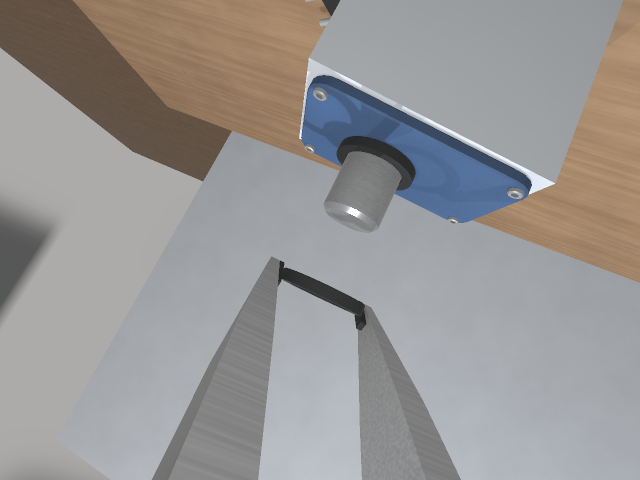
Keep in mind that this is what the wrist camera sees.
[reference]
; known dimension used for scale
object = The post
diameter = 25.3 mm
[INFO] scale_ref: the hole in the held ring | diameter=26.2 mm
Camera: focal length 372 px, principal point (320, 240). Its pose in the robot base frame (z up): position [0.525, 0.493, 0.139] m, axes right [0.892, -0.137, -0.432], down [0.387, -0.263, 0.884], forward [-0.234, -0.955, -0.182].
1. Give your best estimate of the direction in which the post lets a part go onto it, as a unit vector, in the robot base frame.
[0.00, 0.00, -1.00]

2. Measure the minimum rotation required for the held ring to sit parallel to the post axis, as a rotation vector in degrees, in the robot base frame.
[-1, 0, 0]

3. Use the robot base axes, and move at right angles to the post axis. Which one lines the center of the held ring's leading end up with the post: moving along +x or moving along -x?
-x

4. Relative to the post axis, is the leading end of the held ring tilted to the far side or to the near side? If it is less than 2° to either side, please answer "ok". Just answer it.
ok

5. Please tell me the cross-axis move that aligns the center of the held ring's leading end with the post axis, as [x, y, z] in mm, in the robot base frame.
[-3.4, -3.9, 0.0]

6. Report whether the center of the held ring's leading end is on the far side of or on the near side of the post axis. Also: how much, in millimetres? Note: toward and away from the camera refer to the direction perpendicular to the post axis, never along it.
4.4 mm to the near side
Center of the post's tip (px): (348, 220)
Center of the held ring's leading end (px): (324, 286)
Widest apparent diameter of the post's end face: 51 px
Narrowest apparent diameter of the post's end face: 13 px
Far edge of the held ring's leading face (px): (323, 288)
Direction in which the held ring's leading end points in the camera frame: [0.43, -0.89, 0.17]
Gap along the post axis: 29.5 mm
